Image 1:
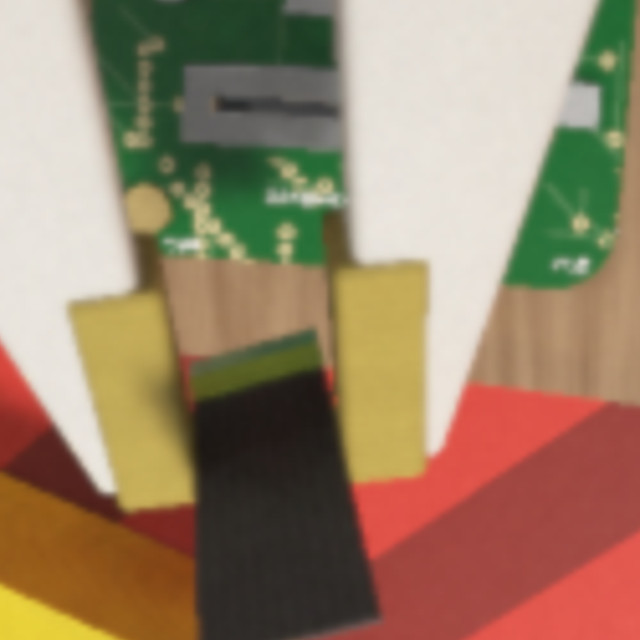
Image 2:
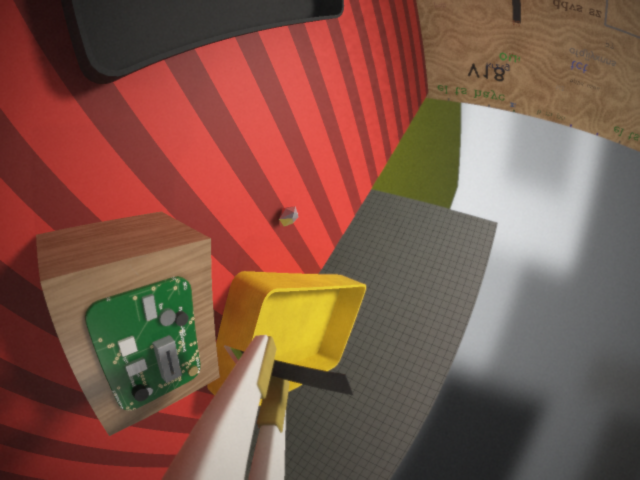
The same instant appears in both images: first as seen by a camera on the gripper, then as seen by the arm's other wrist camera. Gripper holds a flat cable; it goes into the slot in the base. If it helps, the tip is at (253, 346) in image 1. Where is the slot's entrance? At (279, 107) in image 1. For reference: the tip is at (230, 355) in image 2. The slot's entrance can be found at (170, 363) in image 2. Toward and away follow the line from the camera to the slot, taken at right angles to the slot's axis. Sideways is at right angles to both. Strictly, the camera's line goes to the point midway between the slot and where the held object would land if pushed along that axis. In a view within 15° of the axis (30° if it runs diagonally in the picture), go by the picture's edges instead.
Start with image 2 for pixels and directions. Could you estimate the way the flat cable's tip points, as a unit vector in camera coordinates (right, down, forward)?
[-0.89, 0.04, 0.46]

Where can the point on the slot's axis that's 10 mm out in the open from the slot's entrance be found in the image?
(182, 376)

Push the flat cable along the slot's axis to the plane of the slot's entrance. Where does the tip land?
(212, 340)

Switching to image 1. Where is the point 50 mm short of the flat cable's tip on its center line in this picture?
(284, 599)

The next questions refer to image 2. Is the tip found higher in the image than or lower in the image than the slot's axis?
higher

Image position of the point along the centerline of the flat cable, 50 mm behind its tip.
(333, 382)

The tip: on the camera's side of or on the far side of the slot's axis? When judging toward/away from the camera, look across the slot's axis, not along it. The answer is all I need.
far side

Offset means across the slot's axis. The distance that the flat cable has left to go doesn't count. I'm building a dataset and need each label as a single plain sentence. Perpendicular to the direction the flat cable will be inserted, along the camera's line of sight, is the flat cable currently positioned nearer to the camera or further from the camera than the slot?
It is positioned further from the camera.

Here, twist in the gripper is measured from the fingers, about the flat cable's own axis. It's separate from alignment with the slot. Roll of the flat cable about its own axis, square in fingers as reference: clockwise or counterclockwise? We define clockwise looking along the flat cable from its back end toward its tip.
counterclockwise

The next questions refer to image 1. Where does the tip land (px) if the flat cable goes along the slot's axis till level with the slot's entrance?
(284, 319)

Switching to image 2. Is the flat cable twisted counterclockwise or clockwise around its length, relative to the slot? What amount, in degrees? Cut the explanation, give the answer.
counterclockwise, 17°

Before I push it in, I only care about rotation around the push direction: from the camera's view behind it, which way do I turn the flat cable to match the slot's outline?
Clockwise

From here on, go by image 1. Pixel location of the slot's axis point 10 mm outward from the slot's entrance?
(255, 114)

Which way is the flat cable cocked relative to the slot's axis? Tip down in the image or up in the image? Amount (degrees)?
up, 8°

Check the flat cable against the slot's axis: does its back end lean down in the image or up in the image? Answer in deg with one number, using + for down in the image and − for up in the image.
8
